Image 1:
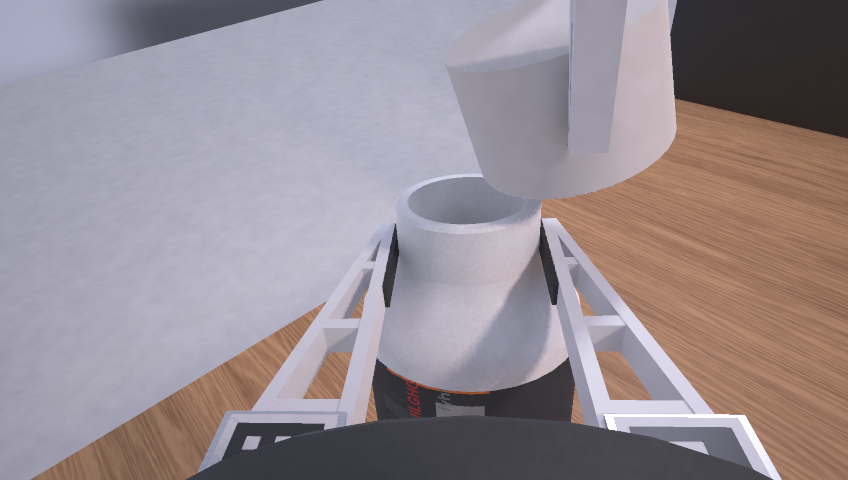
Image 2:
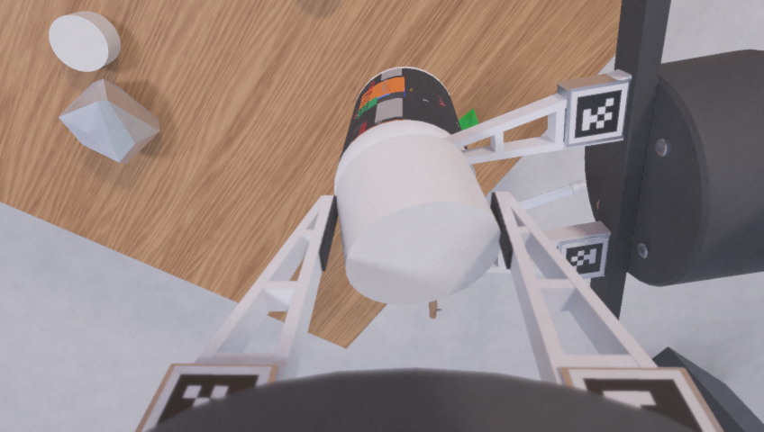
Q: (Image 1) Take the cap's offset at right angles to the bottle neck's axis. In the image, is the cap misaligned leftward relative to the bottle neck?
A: No
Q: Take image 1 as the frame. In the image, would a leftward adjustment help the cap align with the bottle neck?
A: Yes
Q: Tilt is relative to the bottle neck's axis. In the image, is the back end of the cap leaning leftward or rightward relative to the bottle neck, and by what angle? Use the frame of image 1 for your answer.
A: Leftward, 15°
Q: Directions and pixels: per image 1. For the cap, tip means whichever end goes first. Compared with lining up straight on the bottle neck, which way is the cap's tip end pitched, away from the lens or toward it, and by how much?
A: Away from the lens, 11°
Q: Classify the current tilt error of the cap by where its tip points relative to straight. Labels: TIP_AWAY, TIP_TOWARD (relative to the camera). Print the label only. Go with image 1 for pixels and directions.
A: TIP_AWAY
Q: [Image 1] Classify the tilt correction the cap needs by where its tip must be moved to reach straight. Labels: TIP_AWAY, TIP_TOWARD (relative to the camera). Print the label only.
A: TIP_TOWARD
